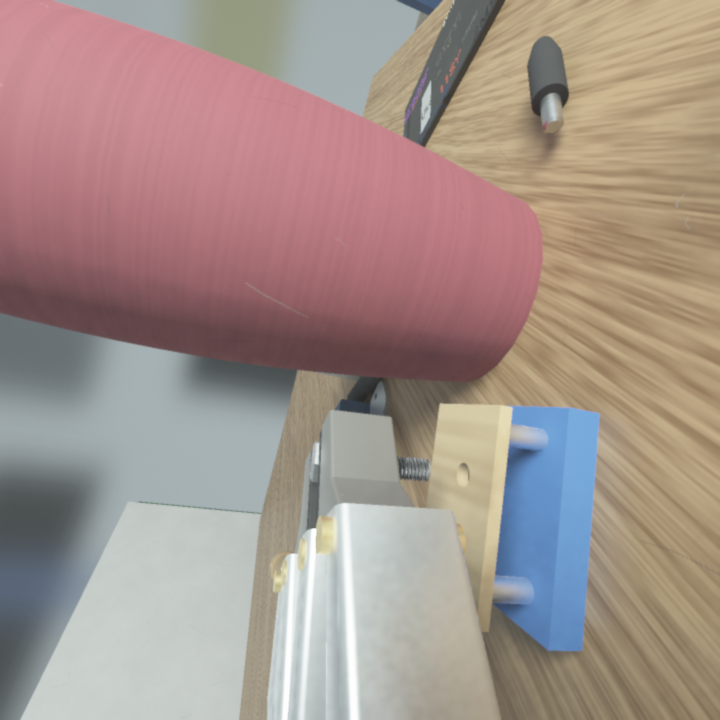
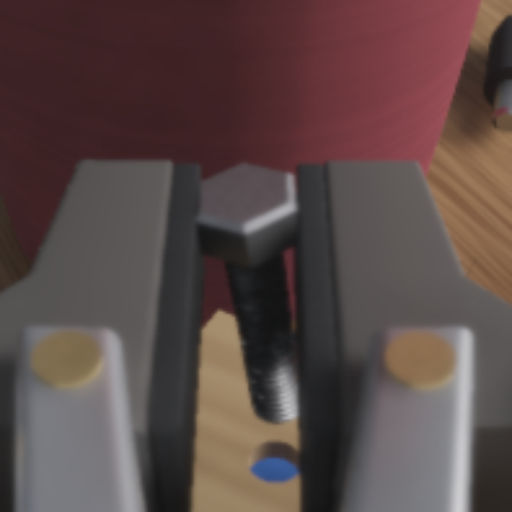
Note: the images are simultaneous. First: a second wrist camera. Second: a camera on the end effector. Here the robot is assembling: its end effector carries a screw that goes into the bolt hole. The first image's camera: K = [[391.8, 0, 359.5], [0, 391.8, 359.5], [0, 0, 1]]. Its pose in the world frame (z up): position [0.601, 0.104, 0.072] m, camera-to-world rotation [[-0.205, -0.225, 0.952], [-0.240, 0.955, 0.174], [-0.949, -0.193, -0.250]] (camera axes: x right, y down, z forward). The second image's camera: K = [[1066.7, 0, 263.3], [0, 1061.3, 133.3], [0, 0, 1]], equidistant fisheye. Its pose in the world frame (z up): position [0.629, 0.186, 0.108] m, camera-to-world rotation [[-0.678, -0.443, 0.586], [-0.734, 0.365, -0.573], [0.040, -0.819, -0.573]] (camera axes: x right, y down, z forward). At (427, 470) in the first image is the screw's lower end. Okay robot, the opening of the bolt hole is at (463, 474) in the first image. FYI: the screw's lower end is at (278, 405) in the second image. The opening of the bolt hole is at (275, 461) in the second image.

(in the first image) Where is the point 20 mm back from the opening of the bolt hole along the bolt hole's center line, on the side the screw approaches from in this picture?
(379, 463)

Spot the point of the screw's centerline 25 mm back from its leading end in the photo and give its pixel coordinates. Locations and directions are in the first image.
(313, 460)

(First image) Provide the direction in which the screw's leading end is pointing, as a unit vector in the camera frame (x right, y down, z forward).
[0.99, 0.11, 0.12]

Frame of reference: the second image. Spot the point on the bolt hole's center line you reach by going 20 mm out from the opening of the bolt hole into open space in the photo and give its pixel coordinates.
(286, 320)

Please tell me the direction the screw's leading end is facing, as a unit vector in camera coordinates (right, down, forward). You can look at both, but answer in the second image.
[0.11, 0.82, 0.56]

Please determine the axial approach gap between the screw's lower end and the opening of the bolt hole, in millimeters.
9 mm

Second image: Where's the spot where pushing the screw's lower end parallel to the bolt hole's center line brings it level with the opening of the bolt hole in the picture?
(273, 461)

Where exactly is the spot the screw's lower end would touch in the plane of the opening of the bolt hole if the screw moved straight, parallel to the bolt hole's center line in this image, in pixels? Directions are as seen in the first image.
(462, 474)

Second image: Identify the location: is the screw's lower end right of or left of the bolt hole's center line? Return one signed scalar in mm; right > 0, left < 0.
0

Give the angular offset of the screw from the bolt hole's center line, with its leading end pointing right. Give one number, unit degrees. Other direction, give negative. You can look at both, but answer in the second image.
9

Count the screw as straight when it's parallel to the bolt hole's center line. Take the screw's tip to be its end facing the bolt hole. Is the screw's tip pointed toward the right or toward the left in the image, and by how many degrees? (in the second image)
Toward the right, 9°
